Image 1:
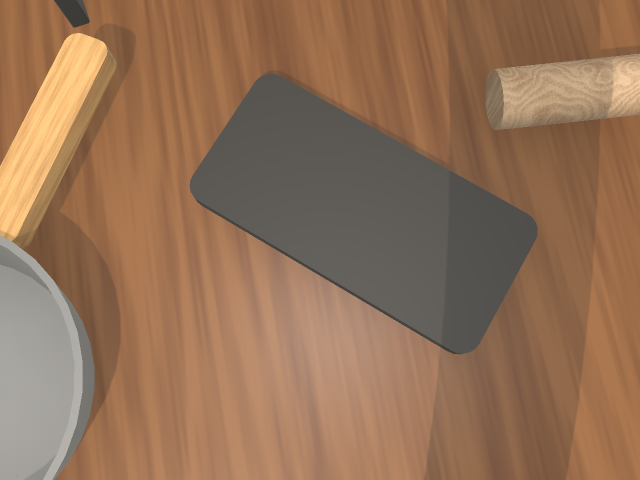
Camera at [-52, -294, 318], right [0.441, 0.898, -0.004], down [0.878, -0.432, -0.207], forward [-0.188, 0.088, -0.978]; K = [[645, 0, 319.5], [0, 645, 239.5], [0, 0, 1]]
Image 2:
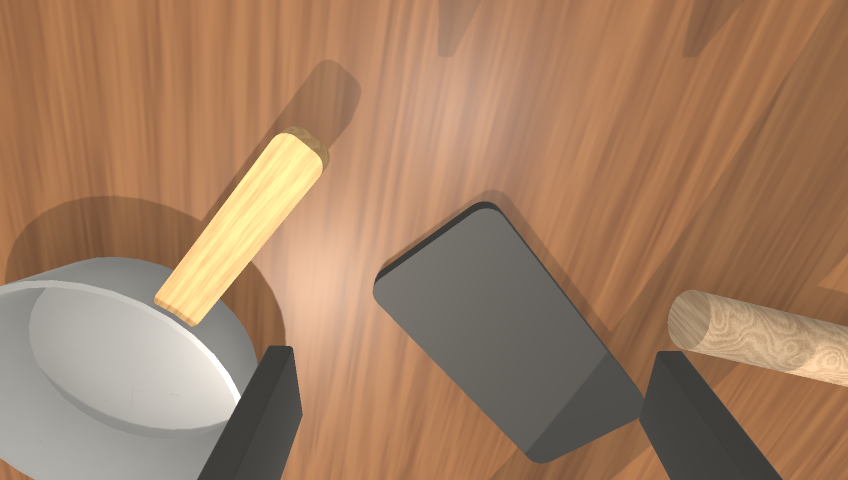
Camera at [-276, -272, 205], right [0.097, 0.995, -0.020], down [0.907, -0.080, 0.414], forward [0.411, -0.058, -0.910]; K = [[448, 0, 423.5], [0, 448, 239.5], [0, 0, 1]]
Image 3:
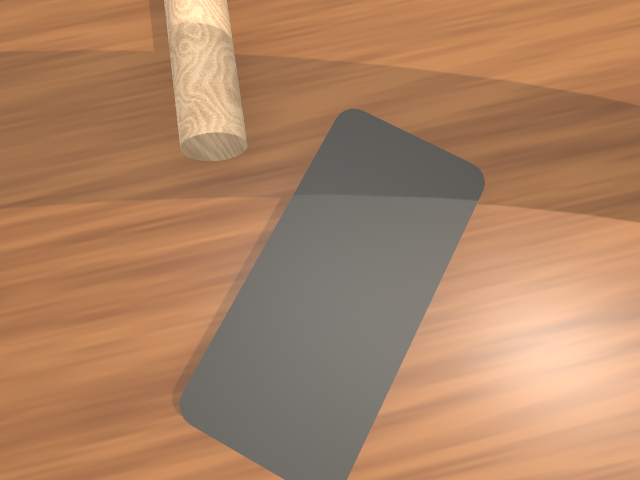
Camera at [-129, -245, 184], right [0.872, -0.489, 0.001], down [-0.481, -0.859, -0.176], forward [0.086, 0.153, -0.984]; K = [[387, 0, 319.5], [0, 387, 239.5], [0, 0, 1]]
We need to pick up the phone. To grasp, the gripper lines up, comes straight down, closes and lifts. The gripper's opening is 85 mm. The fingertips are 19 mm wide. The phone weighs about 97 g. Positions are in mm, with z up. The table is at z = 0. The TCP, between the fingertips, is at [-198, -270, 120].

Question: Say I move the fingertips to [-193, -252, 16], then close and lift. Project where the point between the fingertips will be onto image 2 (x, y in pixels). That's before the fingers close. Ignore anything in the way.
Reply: [493, 230]

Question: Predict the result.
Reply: The fingers miss it, and close on air.
